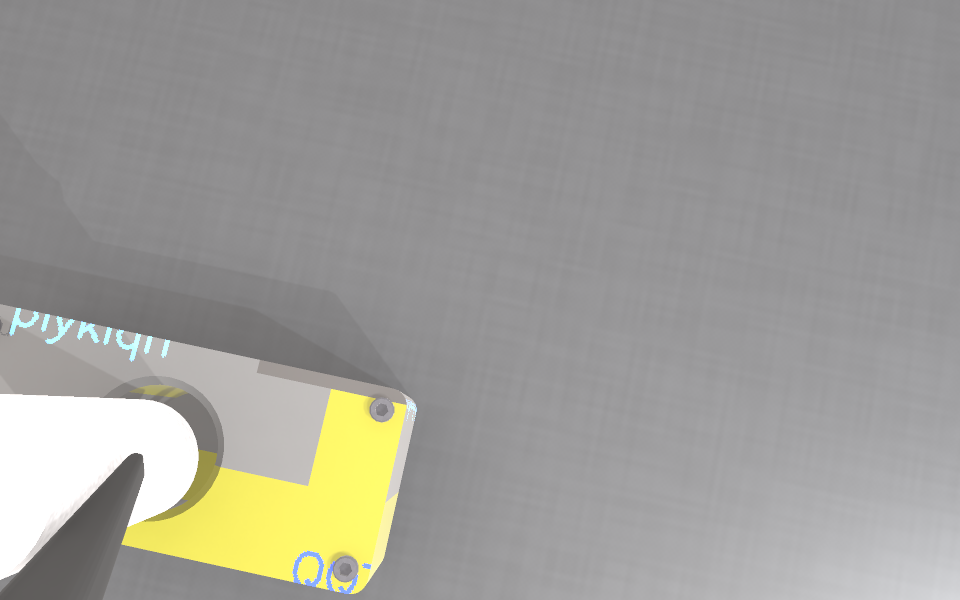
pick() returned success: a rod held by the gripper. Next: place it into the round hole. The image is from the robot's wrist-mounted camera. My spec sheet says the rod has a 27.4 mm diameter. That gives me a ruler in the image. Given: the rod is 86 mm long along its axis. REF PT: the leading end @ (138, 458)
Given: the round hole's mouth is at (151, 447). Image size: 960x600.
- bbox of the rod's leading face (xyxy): [78, 399, 198, 518]
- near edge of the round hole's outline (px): (215, 444)
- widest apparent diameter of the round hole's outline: 131 px
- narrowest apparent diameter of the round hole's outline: 124 px
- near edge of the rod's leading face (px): (198, 454)
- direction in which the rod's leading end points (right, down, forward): [-0.08, 0.12, 0.99]
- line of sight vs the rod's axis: 16°
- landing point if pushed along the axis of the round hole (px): (141, 458)

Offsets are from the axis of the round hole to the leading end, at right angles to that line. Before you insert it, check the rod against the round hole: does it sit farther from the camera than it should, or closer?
Farther

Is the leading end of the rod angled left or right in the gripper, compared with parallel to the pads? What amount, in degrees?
left, 4°

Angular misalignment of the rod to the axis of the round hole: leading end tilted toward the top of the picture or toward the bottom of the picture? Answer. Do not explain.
up

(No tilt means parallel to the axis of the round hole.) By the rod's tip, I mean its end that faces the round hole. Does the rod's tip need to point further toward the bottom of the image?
Yes

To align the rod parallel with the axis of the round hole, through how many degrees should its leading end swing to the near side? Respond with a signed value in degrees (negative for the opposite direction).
+4

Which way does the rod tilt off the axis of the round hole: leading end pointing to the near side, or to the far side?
far side
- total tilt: 4°
